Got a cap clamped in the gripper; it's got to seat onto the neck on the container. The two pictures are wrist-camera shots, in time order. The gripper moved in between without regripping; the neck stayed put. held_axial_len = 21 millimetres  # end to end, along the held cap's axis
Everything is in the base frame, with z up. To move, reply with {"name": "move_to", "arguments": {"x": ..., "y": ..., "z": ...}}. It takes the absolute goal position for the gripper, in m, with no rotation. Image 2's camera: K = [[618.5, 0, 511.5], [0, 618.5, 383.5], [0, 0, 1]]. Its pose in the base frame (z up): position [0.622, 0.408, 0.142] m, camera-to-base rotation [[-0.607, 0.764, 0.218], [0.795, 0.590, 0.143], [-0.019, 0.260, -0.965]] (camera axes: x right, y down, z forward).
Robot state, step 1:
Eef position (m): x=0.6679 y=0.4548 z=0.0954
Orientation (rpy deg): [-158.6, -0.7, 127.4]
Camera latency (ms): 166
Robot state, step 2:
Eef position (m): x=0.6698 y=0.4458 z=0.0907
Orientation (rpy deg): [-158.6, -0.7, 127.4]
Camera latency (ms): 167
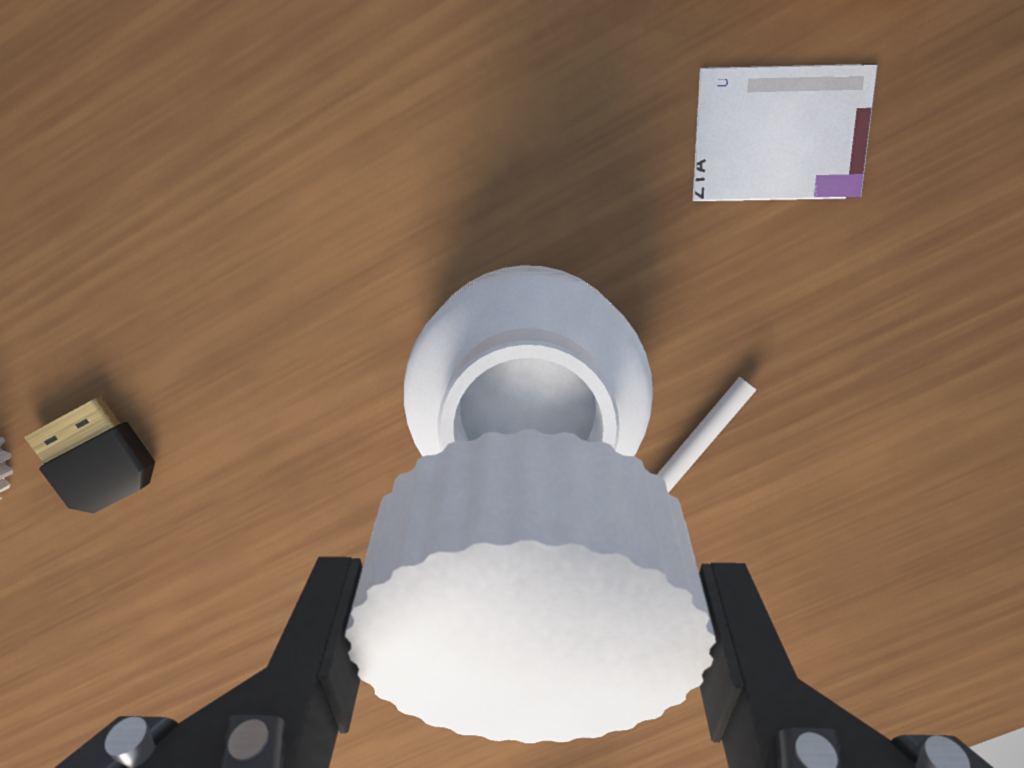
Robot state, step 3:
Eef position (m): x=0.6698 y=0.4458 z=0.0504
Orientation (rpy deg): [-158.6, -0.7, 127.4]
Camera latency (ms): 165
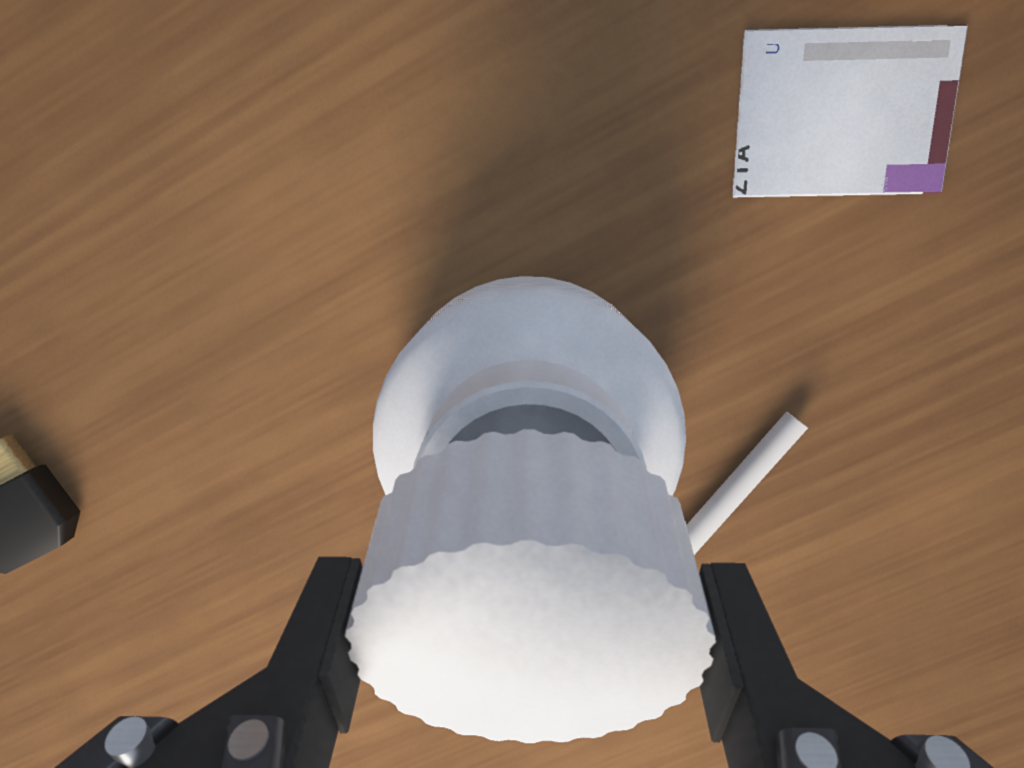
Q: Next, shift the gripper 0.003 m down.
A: {"name": "move_to", "arguments": {"x": 0.6698, "y": 0.4458, "z": 0.0474}}
